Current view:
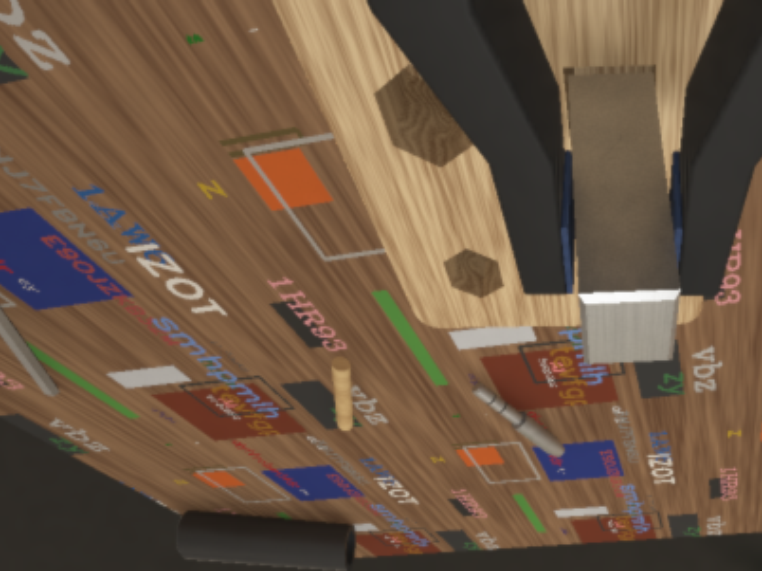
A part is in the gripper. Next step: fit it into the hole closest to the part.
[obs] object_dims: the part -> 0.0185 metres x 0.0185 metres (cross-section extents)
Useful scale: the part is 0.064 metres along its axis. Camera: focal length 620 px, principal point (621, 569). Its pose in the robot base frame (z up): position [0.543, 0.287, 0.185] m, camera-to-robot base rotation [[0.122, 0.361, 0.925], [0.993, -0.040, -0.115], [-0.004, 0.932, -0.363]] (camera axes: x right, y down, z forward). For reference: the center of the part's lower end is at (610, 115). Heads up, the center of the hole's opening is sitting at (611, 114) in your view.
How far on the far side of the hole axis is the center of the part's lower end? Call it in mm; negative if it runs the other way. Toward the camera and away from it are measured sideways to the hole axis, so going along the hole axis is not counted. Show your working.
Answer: Tip at (610, 115), hole at (611, 114)
Gap along the axis ≈ 3.9 mm
Pushed straight in, it lands at (610, 103)
Its miss has a component of 10.9 px toward the camera
Scale that way ≈ 4.48 px/mm
Offset = 10.9 / 4.48 = 2.4 mm
Answer: -2.4

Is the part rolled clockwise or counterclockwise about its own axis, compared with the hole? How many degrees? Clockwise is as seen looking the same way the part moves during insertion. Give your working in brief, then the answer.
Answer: Across its tip, its midline runs from (575, 116) to (645, 113)
Matched to the hole, that would run from (575, 117) to (645, 112)
So it's rolled about 2° clockwise
Answer: Clockwise, 2°

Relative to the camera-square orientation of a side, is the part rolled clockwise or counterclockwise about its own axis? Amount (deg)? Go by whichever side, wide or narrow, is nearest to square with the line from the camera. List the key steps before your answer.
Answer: Across its tip, its midline runs from (575, 116) to (645, 113)
Square to the camera, that would run from (575, 119) to (645, 110)
So it's rolled about 4° clockwise
Answer: Clockwise, 4°

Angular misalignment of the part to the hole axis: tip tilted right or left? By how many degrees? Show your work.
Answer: Tip at (610, 115)
50 mm back along its center line: (624, 279)
If it were straight, that would be at (608, 280)
The difference has a component of 16.6 px right
At about 4.95 px/mm, that's 16.6 / 4.95 = 3.4 mm
Its rear end leans asin(3.4 / 50) = 4° that way, so its tip points left
Answer: Left, 4°

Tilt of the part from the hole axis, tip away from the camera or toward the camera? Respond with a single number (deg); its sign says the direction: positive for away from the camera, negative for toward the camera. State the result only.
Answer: 0

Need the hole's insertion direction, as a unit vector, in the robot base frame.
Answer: [0.00, 0.00, -1.00]

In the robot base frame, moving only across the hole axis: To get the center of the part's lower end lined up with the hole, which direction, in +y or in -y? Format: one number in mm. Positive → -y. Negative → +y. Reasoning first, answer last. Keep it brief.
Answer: Move right ≈ 0.1 mm, along [0.15, 0.99, 0.00]
Move away from the camera ≈ 2.4 mm, along [0.99, -0.15, 0.00]
y: 0.1 × 0.99 + 2.4 × -0.15 = -0.3 mm
Answer: 0.3

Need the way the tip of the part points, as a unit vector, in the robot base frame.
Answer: [-0.01, -0.07, -1.00]
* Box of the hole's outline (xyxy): [562, 64, 655, 158]
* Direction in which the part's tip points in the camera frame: [-0.06, -0.93, 0.36]
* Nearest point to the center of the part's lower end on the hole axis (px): (611, 126)
